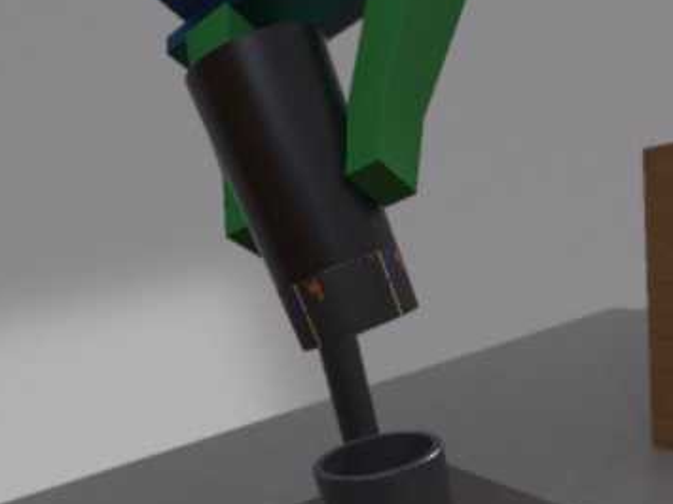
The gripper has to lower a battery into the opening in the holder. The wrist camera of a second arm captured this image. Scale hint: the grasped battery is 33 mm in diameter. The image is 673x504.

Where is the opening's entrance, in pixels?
x=377, y=453
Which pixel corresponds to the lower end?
x=361, y=329
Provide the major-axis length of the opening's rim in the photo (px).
114 px
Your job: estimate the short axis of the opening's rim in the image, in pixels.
35 px
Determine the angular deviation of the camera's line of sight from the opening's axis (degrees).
72°
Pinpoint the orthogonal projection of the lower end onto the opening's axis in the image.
x=347, y=331
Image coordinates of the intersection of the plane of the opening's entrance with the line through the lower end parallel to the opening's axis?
x=390, y=452
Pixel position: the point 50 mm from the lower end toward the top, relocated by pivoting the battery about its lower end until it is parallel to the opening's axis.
x=307, y=100
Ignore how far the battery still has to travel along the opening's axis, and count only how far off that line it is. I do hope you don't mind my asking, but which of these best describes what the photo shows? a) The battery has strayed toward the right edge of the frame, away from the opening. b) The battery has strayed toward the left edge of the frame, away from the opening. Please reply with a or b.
a
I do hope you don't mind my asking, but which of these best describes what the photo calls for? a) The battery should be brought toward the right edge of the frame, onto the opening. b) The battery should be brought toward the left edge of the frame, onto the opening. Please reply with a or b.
b
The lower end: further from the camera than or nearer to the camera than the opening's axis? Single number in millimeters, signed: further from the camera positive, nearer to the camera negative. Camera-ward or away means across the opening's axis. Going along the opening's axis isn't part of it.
-2.2
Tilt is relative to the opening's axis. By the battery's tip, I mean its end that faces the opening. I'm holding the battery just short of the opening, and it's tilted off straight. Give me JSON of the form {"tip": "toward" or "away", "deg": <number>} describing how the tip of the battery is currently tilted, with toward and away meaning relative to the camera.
{"tip": "toward", "deg": 5}
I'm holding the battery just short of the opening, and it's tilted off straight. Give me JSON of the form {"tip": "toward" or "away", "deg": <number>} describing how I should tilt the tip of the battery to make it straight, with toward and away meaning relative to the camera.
{"tip": "away", "deg": 5}
